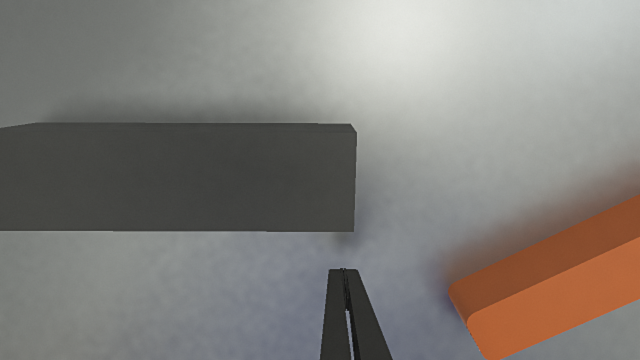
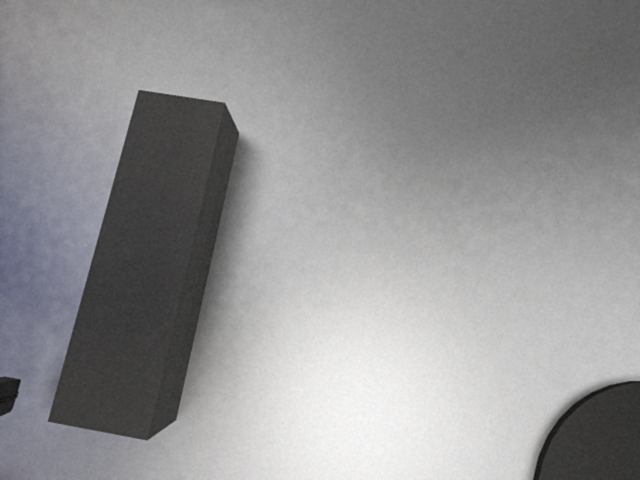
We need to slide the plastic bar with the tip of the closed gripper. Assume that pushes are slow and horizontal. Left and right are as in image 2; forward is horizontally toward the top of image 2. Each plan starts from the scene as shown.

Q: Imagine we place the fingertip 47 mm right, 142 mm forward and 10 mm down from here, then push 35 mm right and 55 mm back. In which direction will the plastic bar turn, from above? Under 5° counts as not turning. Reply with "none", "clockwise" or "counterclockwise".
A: clockwise

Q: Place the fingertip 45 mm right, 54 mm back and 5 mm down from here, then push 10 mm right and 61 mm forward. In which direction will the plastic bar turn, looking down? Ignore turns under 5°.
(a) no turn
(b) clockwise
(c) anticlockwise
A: a

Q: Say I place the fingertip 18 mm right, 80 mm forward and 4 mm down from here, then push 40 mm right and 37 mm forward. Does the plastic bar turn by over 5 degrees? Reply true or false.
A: true

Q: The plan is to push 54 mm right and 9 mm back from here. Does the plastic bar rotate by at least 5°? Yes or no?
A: Yes

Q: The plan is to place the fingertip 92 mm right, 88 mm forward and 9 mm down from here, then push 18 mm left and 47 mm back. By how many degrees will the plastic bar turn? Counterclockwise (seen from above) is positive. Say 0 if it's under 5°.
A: 0

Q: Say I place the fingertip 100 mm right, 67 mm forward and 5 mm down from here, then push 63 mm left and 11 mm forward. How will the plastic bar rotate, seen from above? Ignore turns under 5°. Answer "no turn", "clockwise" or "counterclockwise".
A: counterclockwise
